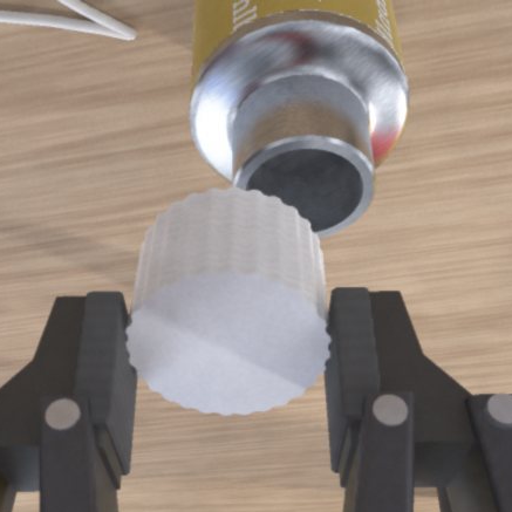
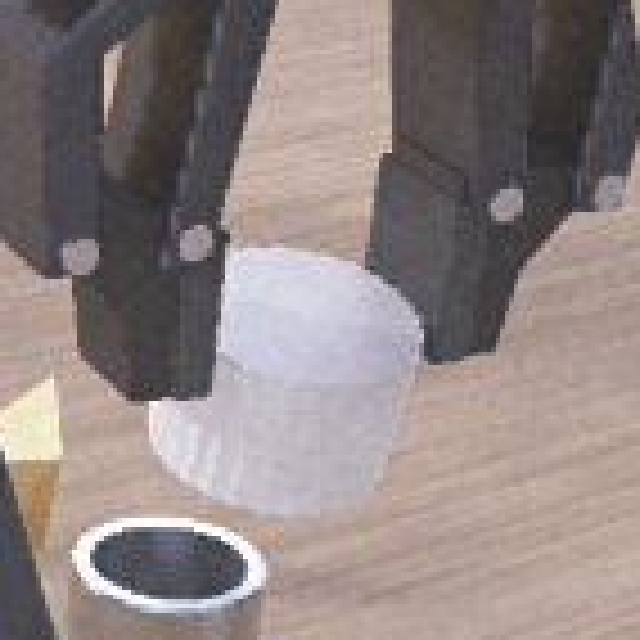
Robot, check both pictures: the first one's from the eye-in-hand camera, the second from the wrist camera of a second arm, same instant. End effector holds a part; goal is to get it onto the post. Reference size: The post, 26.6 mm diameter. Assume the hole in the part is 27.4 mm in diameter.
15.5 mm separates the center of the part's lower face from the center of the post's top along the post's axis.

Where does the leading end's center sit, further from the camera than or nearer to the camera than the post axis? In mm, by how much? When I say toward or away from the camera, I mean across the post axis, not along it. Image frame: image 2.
further, 7.9 mm
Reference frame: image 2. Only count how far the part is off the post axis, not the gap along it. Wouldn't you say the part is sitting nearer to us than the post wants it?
No
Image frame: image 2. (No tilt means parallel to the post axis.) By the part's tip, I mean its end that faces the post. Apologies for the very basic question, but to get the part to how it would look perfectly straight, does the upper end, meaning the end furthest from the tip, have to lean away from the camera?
Yes
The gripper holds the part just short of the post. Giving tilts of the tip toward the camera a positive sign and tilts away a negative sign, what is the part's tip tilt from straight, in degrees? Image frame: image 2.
-9°
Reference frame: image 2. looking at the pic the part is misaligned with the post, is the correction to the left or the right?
to the left
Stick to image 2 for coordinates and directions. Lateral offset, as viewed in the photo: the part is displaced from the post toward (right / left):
Right
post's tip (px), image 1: [303, 194]
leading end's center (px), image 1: [231, 265]
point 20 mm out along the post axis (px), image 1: [310, 279]
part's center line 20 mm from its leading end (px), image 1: [228, 346]
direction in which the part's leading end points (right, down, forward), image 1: [0.02, -0.73, 0.69]
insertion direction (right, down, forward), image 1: [0.00, -0.85, 0.53]
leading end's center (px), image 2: [264, 442]
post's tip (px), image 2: [168, 562]
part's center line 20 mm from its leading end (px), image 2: [299, 318]
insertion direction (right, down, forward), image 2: [-0.01, 0.86, 0.51]
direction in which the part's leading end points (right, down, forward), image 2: [-0.09, 0.75, 0.66]
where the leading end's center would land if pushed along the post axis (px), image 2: [252, 543]
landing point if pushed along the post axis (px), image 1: [231, 200]
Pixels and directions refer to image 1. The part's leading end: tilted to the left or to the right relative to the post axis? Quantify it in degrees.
right, 1°
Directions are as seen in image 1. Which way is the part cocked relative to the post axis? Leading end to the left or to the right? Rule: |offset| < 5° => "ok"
ok
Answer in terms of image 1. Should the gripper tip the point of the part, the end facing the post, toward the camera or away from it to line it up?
Toward the camera
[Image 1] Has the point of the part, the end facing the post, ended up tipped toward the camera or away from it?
Away from it
